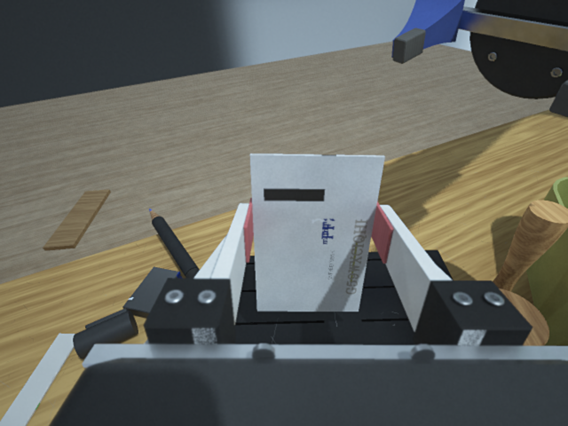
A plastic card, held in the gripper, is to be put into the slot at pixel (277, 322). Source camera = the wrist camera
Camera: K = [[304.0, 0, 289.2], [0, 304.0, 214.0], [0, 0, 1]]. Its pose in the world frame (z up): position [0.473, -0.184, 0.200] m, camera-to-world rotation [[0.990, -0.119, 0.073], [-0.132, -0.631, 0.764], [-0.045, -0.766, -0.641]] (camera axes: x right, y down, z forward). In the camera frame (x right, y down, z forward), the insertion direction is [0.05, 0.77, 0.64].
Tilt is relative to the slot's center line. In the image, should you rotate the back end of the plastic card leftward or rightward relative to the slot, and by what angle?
Leftward, 4°

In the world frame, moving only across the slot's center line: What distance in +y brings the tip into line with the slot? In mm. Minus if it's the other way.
6.0

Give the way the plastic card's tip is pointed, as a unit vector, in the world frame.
[-0.09, -0.19, -0.98]

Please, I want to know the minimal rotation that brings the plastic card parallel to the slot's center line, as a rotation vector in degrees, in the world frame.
[11, -5, 0]

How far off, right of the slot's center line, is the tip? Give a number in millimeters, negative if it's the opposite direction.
17.3

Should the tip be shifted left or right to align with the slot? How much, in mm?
17.3 mm left

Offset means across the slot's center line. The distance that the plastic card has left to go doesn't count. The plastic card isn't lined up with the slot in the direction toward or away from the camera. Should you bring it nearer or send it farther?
Farther

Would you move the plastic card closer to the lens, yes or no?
No

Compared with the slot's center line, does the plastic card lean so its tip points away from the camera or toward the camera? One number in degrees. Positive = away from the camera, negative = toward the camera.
-11

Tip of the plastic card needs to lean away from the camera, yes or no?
Yes

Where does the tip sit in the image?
(307, 311)

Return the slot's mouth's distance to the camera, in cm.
18.8 cm

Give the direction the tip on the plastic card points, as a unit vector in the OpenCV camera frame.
[-0.02, 0.88, 0.48]

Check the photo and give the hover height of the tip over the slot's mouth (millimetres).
17.2

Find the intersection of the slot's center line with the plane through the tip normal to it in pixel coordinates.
(275, 305)

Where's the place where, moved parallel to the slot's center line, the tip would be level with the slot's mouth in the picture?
(308, 327)

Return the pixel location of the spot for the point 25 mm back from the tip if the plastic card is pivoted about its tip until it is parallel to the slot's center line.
(307, 281)
